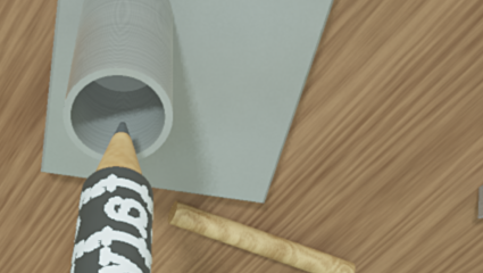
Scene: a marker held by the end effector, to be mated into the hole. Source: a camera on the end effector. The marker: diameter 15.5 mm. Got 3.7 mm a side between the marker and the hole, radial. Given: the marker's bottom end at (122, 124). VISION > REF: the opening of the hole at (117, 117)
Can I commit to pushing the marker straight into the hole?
Yes. It's lined up and straight, so guide it straight in.
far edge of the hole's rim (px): (114, 156)
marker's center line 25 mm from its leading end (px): (117, 187)
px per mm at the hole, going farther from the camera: 3.6
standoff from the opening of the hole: 2 mm
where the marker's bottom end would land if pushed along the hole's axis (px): (123, 118)
